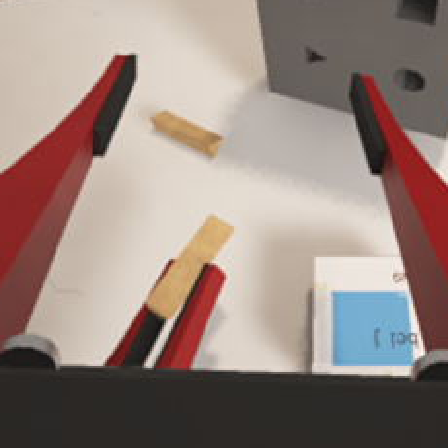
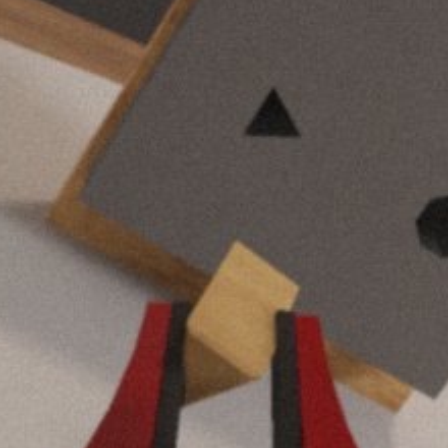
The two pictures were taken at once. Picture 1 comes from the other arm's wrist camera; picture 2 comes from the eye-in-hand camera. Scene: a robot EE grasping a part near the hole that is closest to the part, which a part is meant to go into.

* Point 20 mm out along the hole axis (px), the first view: (292, 100)
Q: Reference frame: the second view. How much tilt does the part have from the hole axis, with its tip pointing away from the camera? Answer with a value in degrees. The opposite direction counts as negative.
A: 6
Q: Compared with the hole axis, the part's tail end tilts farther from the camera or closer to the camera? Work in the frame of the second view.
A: Closer
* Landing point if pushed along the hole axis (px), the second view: (256, 116)
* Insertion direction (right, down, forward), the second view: [-0.08, -0.36, 0.93]
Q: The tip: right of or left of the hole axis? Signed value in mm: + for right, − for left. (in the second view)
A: -2
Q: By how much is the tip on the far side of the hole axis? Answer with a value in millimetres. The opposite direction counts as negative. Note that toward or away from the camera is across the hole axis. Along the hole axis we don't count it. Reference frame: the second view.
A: -1
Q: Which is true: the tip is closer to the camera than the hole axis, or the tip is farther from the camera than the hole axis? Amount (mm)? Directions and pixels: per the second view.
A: Closer, 1 mm
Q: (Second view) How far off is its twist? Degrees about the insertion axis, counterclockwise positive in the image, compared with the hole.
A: +26
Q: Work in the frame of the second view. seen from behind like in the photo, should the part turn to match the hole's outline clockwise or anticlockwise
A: clockwise
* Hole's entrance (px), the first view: (313, 56)
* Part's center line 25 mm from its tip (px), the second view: (216, 356)
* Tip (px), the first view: (223, 224)
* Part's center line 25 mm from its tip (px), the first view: (168, 301)
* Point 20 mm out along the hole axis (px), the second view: (273, 158)
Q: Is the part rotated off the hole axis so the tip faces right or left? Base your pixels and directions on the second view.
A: Right
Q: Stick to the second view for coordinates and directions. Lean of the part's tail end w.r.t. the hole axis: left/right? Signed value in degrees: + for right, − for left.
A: -8
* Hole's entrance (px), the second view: (272, 119)
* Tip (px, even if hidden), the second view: (255, 279)
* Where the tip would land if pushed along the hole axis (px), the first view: (306, 56)
